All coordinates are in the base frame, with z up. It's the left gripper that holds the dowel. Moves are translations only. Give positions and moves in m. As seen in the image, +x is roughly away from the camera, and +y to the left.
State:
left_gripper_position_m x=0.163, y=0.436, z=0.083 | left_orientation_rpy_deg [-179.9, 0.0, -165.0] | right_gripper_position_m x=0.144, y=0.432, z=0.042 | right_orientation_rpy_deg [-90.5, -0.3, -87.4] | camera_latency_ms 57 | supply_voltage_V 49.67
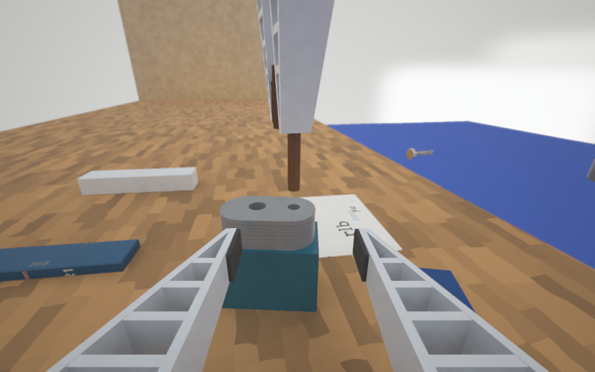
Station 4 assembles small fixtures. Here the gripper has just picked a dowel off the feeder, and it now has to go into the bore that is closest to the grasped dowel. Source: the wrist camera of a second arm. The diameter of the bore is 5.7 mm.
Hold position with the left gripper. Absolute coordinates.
x=0.163, y=0.436, z=0.083

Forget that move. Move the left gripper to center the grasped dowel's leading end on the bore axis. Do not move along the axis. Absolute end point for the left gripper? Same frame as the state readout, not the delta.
x=0.163, y=0.436, z=0.083
